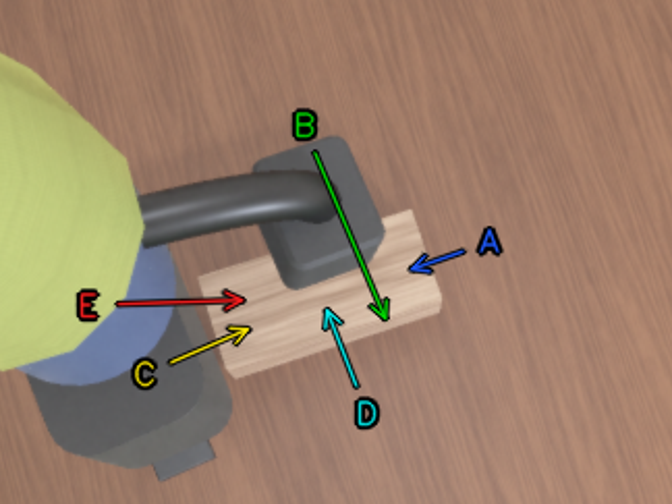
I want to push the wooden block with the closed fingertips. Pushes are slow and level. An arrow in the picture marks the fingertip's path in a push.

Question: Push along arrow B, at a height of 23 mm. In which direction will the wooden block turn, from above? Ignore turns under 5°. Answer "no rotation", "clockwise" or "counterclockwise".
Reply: clockwise

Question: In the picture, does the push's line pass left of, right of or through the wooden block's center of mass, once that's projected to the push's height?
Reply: Right of it

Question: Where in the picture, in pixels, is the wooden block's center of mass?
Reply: (321, 295)

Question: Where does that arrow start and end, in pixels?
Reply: From (314, 152) to (385, 318)
